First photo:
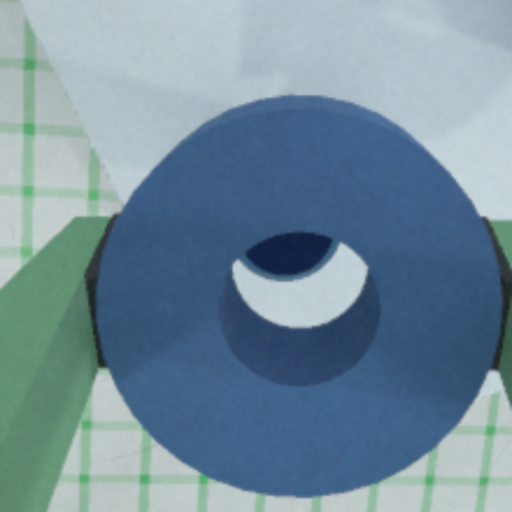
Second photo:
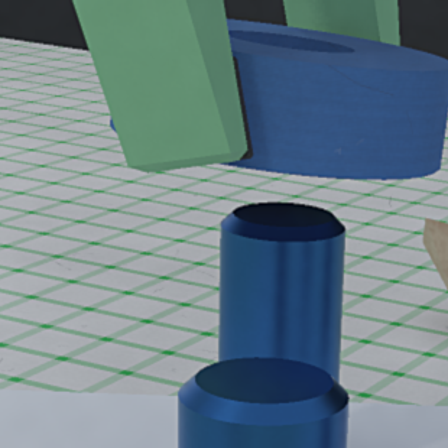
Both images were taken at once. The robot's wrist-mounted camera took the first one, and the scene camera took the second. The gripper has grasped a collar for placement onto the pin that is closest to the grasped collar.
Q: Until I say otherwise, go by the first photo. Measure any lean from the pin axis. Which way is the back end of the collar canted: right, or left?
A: It's canted left.
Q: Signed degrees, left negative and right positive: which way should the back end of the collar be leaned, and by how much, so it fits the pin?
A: +4°
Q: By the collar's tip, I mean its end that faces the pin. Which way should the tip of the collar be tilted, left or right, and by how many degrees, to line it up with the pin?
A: Left, 4 degrees
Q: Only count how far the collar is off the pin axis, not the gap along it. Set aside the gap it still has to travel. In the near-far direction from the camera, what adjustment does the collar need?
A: Move it nearer the camera.
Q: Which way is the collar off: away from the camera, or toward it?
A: away
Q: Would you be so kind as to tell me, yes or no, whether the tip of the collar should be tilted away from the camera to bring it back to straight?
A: No
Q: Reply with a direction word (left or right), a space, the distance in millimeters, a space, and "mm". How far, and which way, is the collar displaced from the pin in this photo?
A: right 1.3 mm
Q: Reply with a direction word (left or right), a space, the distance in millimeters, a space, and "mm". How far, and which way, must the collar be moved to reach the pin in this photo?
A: left 1.3 mm
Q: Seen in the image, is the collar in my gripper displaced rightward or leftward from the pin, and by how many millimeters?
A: Rightward, 1.3 mm
